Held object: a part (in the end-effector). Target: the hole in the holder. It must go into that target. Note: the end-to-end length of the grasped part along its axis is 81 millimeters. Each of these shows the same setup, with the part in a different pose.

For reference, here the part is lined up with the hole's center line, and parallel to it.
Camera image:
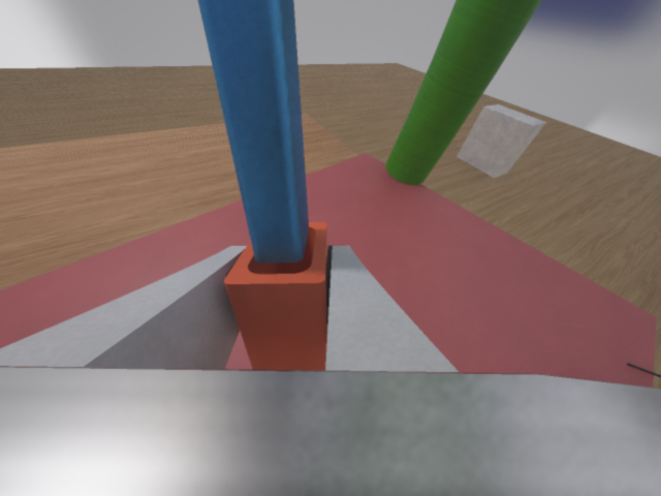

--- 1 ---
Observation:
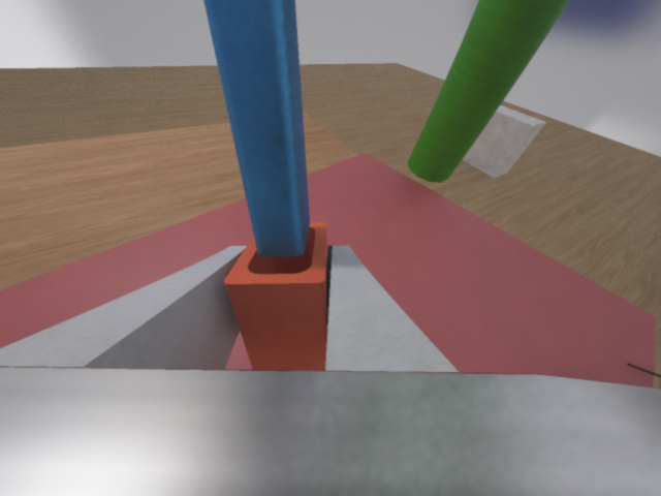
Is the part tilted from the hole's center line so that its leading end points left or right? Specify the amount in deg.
0.1° right
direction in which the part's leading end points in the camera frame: [0.01, 0.87, 0.50]

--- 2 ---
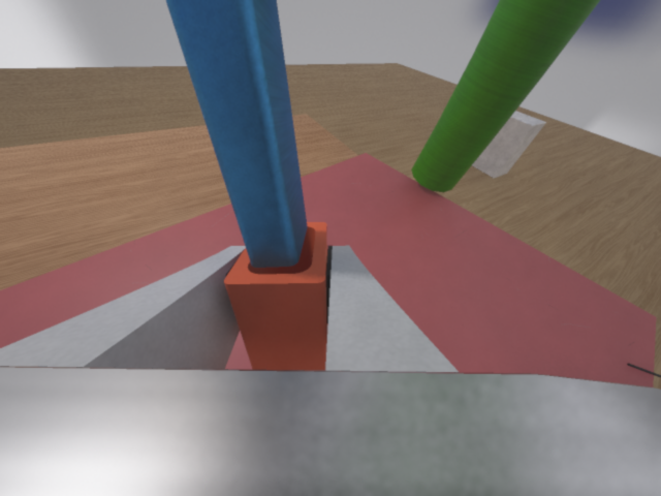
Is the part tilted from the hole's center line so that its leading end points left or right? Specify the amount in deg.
3.5° right
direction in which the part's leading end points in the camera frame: [0.07, 0.84, 0.53]

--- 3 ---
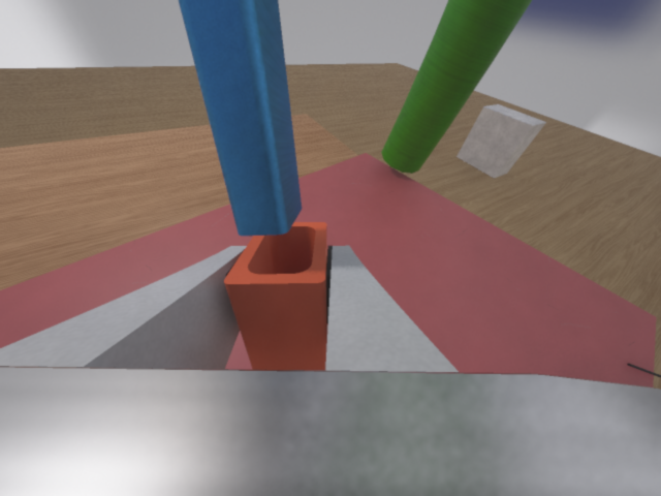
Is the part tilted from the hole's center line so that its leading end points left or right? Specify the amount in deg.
1.3° right
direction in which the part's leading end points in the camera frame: [0.06, 0.90, 0.43]

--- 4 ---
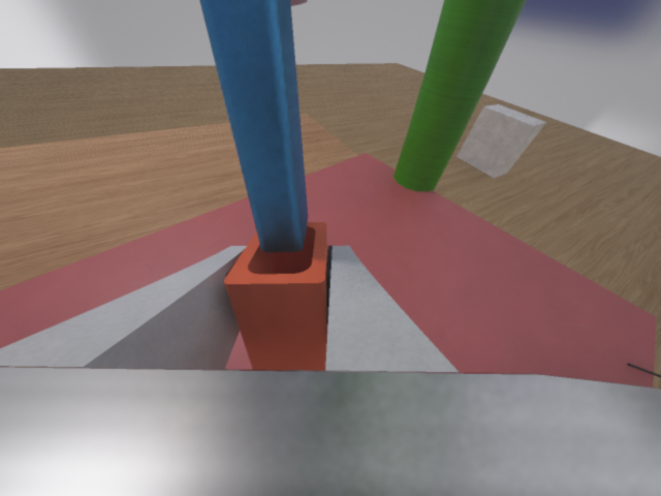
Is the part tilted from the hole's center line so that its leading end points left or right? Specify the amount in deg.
1.4° right
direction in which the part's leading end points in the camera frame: [0.01, 0.81, 0.58]
